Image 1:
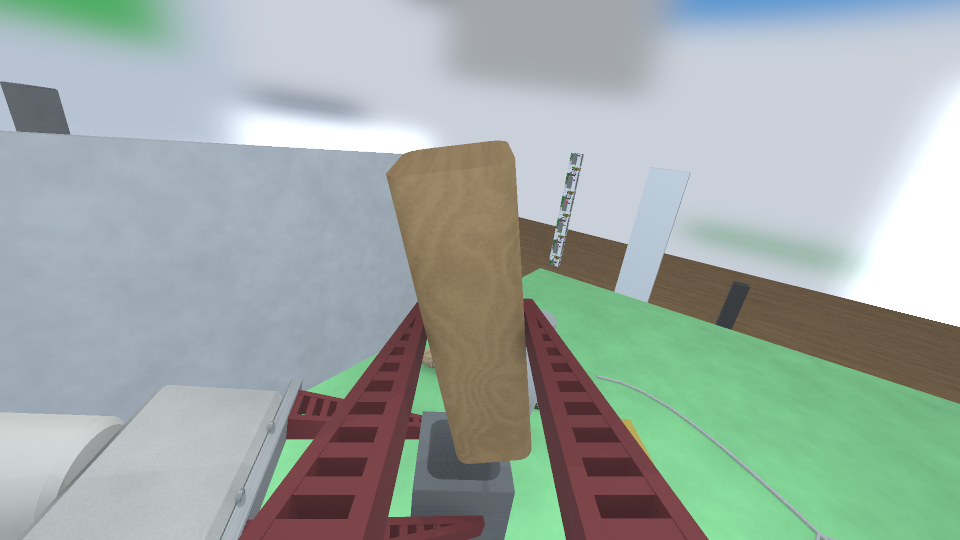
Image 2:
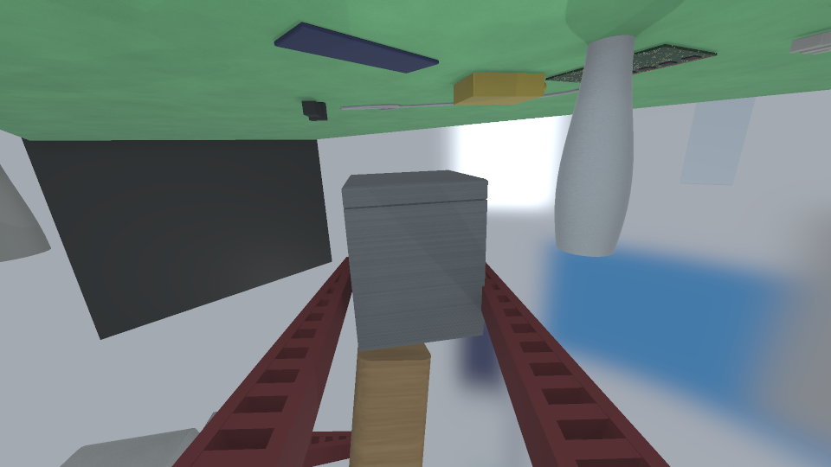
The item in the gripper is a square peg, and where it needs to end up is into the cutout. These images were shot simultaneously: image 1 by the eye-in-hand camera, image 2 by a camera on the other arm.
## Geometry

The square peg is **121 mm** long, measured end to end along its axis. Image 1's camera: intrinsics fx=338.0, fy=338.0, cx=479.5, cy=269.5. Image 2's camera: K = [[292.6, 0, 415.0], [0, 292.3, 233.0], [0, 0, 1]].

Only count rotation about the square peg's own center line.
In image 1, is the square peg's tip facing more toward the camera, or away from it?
Away

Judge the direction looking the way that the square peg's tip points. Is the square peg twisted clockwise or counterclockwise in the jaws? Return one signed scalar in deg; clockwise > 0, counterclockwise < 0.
-1

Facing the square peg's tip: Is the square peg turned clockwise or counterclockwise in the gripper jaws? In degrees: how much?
Clockwise, 1°
